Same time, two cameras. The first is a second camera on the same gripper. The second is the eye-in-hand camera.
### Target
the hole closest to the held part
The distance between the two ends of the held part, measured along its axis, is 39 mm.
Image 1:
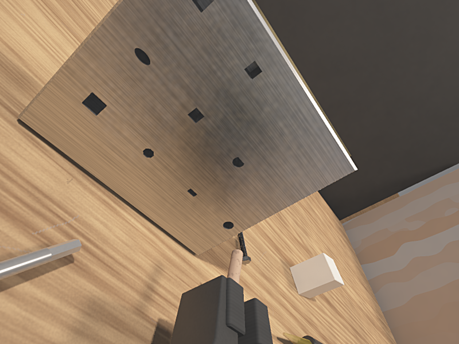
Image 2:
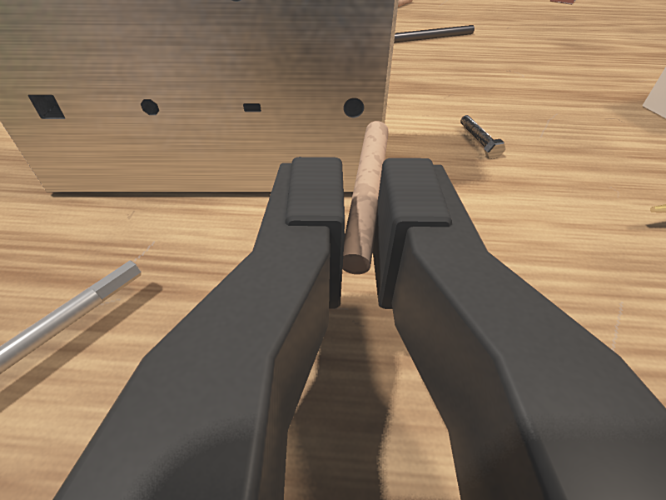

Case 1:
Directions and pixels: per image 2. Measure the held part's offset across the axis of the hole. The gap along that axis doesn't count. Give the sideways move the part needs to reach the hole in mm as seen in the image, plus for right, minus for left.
-4.8 mm
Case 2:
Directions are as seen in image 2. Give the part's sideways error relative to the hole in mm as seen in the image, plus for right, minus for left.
+4.8 mm
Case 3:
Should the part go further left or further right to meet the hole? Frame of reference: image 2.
left
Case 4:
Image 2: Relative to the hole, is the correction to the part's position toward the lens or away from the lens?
Away from the lens
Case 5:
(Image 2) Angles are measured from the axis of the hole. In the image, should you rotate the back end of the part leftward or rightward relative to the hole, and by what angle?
Rightward, 10°
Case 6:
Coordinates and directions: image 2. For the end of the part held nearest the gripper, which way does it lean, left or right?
left
